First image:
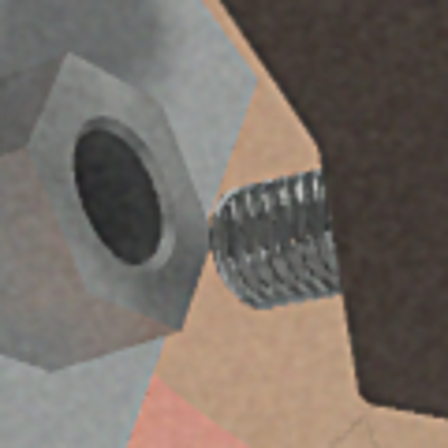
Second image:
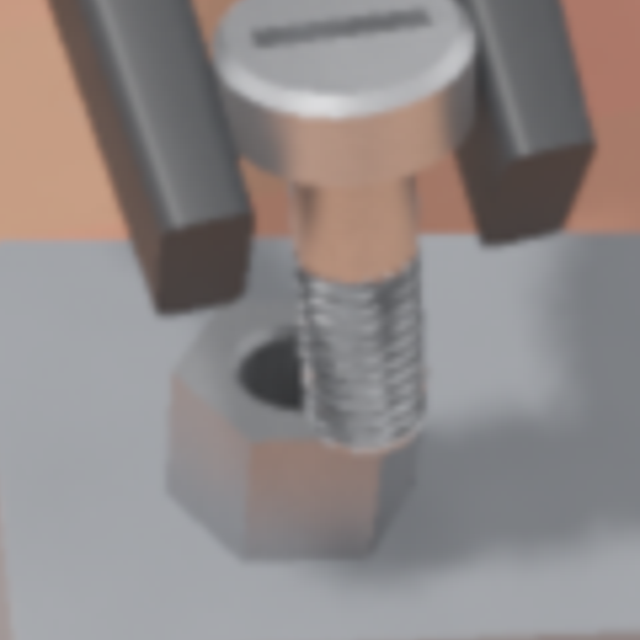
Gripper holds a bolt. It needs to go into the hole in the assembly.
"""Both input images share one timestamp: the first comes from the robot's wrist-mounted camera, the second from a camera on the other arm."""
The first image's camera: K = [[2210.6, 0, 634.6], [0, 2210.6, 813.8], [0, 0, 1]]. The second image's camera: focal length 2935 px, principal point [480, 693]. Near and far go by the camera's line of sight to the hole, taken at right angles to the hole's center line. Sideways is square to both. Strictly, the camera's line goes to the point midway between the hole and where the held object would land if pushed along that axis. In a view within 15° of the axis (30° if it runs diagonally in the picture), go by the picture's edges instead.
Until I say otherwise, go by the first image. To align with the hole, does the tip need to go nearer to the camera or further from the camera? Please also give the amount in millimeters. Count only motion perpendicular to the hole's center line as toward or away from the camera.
nearer, 8.8 mm

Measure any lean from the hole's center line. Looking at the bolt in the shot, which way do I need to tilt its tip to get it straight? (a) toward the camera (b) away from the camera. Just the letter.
a

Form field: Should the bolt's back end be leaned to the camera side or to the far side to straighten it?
The back end should be leaned 6° to the far side.
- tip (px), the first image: [247, 249]
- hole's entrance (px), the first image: [125, 194]
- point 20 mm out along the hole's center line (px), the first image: [341, 117]
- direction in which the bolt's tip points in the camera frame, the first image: [-0.87, 0.03, 0.50]
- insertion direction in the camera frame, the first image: [-0.89, 0.16, 0.44]
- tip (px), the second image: [368, 416]
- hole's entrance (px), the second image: [301, 368]
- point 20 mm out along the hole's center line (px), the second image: [318, 168]
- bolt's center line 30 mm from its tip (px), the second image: [347, 106]
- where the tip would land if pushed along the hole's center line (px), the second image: [364, 445]
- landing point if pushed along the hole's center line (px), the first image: [216, 259]

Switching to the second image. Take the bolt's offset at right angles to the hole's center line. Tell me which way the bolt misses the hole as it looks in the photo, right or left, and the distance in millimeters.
Right, 5.9 millimeters

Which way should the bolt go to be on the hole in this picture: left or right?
left
